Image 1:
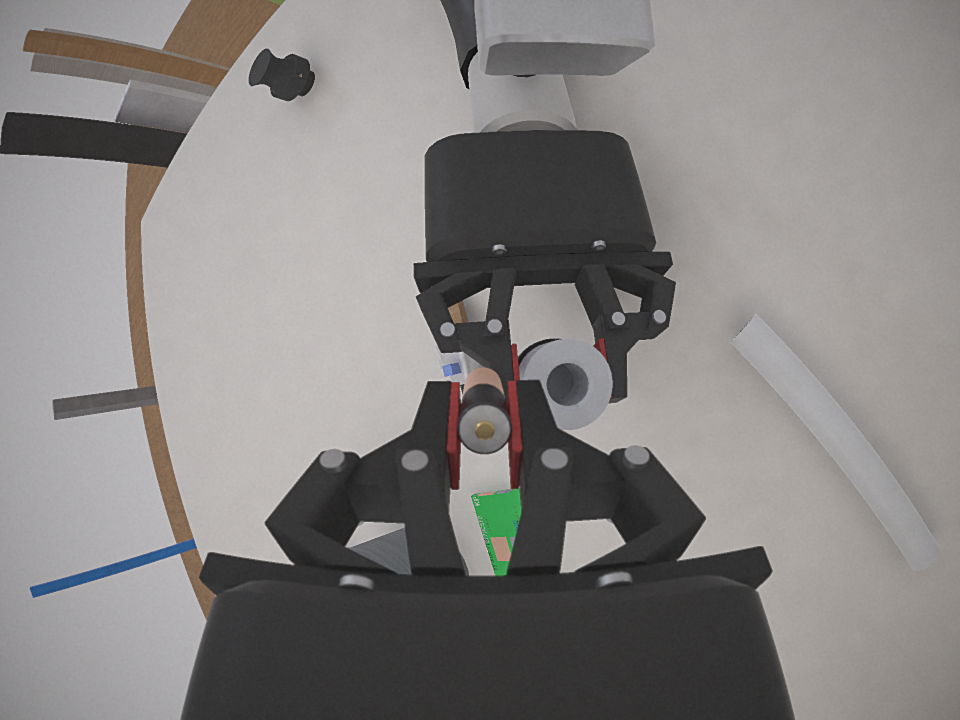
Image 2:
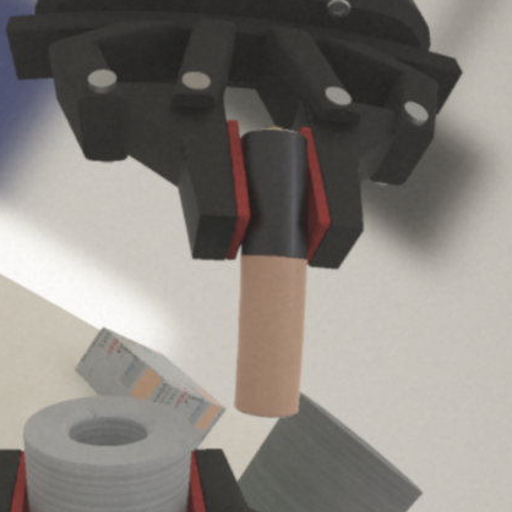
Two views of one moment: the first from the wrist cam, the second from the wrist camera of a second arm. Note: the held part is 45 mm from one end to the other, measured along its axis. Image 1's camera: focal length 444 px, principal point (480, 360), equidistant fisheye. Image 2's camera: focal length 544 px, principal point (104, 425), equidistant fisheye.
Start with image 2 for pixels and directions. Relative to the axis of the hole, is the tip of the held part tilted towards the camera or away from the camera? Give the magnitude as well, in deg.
8 degrees towards

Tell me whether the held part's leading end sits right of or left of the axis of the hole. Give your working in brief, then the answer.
Tip at (265, 410), hole at (107, 425)
Gap along the axis ≈ 3.4 mm
Pushed straight in, it lands at (263, 429)
Its miss has a component of 156.8 px right
Scale that way ≈ 6.15 px/mm
Offset = 156.8 / 6.15 = 25.5 mm
So: right
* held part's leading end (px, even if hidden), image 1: (482, 385)
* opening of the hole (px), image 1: (568, 384)
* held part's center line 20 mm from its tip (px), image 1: (483, 401)
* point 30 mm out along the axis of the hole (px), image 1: (594, 390)
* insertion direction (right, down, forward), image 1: [0.00, 0.01, 1.00]
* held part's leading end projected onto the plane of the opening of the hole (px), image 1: (482, 384)
